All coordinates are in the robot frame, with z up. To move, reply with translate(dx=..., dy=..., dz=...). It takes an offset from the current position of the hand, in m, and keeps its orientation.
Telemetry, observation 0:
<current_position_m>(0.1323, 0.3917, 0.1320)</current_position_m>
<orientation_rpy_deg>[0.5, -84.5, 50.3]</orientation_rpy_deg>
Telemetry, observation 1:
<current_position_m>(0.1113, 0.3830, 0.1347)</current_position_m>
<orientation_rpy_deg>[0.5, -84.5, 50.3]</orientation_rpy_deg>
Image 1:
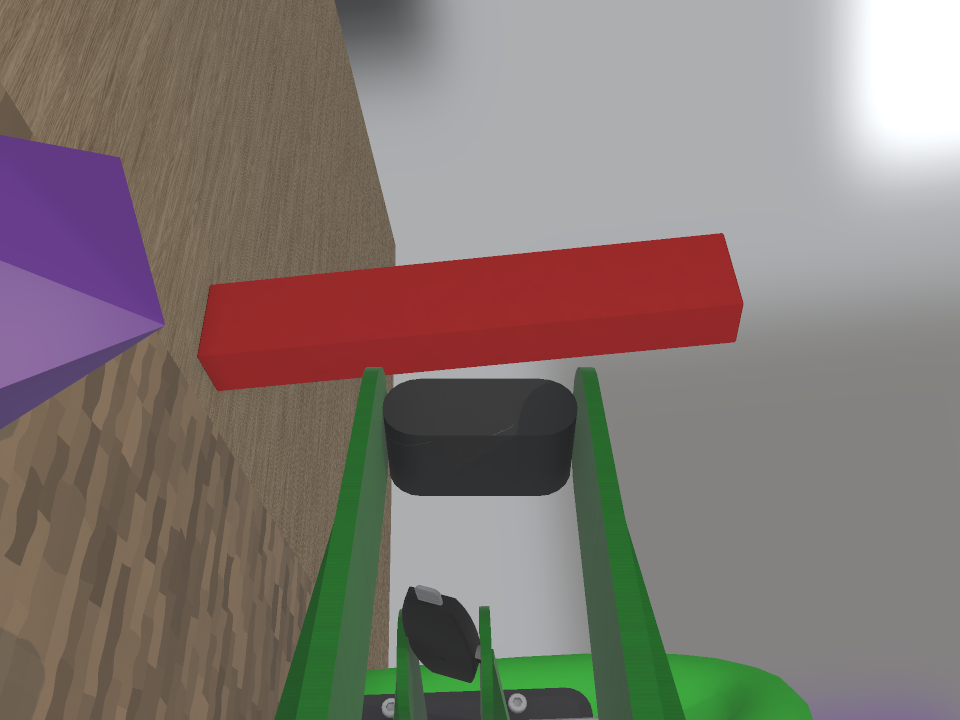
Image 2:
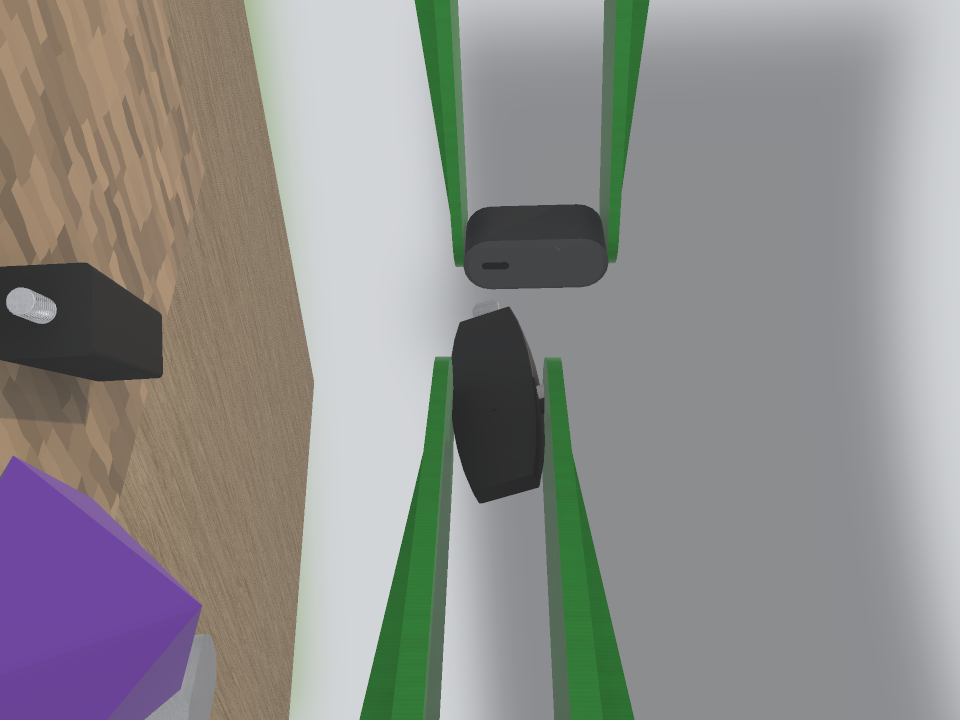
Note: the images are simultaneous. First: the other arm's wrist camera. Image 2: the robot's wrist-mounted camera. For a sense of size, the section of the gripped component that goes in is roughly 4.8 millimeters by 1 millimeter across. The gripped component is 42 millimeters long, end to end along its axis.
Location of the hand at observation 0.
(0.1323, 0.3917, 0.1320)

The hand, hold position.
translate(dx=0.0000, dy=0.0000, dz=0.0000)
